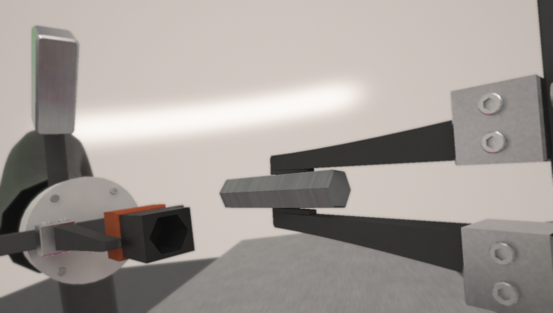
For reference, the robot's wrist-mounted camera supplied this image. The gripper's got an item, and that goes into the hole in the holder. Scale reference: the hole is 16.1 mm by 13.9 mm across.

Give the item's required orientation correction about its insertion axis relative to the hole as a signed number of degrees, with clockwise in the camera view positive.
-10°
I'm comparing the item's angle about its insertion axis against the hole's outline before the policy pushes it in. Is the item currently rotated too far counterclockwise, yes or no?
No.
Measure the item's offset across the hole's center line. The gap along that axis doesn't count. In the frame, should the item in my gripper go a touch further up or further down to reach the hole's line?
down
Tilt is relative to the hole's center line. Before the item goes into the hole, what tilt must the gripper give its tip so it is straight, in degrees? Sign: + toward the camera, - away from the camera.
-3°
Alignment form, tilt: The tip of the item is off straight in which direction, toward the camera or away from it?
The tip is off straight by 3° toward the camera.
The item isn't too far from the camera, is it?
Yes, it is.
